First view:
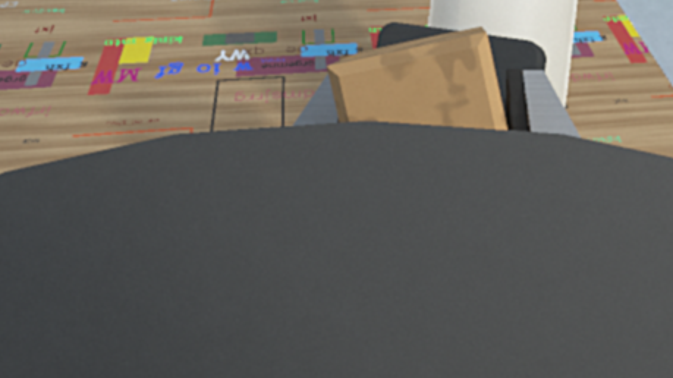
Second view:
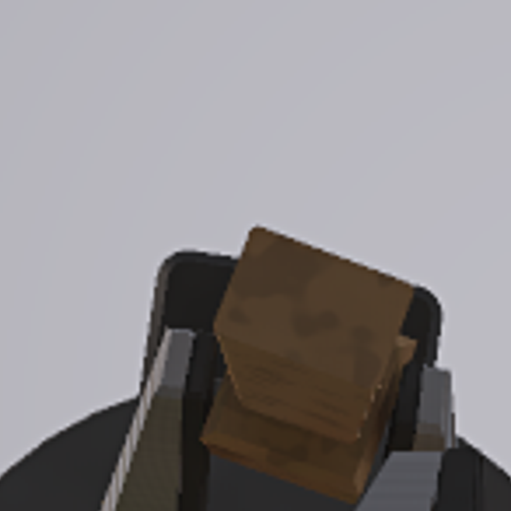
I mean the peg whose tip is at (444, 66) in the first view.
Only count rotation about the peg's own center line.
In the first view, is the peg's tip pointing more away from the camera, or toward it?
Away

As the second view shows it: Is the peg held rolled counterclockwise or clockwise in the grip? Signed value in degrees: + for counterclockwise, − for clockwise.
-12

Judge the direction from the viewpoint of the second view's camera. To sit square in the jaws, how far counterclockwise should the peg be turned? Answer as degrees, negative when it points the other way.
12

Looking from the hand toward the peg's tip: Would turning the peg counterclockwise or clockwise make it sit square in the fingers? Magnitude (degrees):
12° clockwise

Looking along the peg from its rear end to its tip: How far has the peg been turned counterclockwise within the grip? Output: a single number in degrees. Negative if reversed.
12
